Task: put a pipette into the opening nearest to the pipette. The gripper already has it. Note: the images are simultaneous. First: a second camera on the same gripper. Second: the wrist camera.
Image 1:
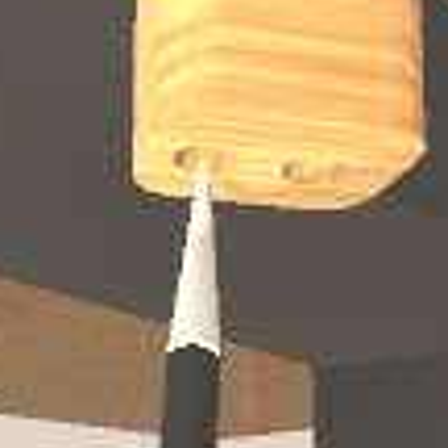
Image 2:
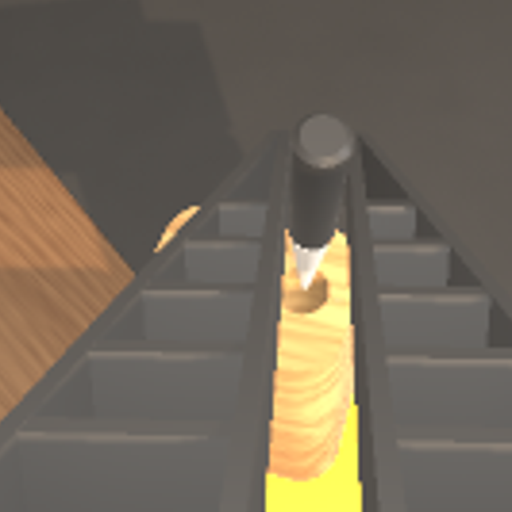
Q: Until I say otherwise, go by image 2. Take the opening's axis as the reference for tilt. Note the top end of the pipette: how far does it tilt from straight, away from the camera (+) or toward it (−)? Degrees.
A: -17.7°
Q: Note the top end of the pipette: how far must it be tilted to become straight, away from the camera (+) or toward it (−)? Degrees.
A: 17.7°
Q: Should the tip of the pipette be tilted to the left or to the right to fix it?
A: The tip should be tilted to the right.
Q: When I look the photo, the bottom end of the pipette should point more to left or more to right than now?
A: right
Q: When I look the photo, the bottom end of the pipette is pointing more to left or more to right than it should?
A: left
